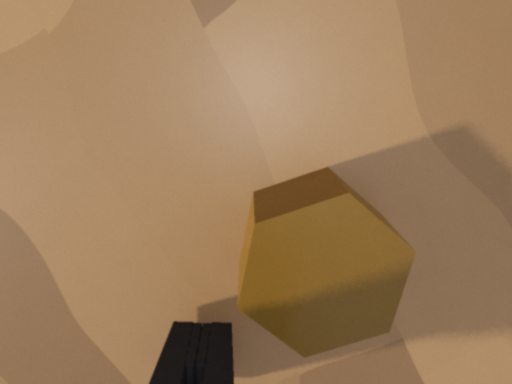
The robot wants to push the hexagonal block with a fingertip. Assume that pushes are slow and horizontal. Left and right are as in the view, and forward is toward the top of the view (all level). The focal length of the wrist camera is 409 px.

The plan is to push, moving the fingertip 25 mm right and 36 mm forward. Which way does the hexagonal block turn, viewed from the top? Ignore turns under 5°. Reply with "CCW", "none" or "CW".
CW

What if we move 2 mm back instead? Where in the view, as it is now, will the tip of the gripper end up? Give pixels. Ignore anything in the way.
(202, 365)
